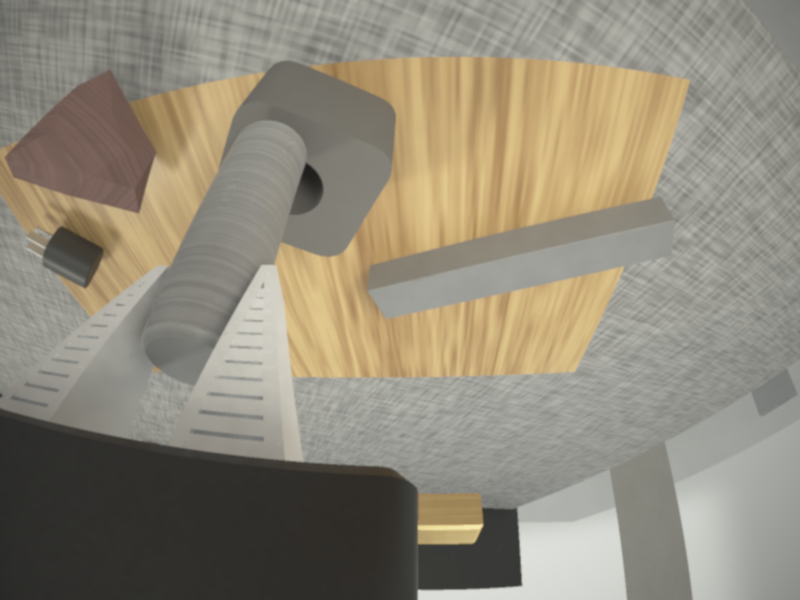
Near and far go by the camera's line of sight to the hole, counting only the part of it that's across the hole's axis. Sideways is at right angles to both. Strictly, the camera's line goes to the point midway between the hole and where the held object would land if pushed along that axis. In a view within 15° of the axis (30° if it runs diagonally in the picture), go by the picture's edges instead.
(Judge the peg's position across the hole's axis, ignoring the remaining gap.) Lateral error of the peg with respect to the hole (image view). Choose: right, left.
Left
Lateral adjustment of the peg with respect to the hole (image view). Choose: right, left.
Right
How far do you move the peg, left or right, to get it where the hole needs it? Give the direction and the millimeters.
11.5 mm right
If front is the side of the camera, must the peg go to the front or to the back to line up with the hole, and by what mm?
To the back, 18.7 mm.
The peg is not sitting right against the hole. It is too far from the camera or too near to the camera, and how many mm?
Too near to the camera, by 18.7 mm.
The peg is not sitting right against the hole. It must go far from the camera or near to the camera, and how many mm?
Far from the camera, by 18.7 mm.
